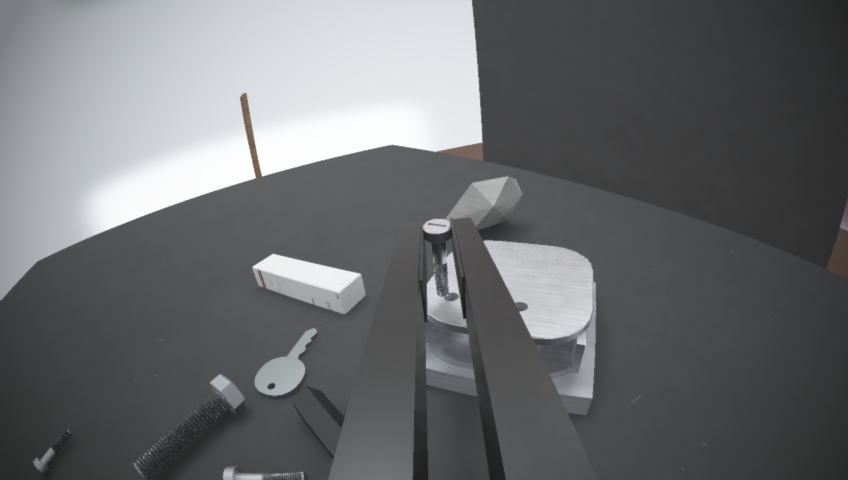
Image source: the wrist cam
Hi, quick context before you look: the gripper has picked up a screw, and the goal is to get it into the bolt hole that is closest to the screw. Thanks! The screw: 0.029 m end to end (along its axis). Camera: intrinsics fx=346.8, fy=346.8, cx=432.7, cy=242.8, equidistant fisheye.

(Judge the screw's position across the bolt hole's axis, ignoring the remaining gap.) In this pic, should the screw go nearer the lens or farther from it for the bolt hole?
Farther

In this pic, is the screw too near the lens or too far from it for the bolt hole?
Too near

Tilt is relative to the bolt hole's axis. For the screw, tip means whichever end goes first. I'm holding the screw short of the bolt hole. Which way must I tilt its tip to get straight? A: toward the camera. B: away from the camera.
A

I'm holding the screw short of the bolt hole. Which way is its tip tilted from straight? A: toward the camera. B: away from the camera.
B

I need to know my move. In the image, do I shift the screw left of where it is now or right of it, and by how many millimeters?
Right of it, 3.2 mm

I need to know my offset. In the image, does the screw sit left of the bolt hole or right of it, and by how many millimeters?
Left of it, 3.2 mm

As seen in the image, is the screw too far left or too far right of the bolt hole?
Too far left
